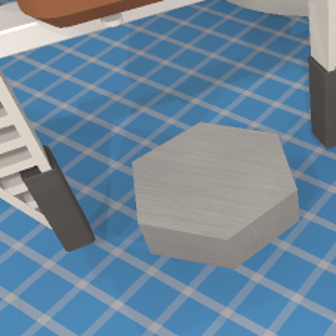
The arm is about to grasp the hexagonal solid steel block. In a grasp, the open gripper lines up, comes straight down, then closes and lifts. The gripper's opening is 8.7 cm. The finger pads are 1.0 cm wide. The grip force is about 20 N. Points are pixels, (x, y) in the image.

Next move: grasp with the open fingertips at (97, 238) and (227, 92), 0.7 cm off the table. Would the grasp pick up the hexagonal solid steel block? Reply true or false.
false
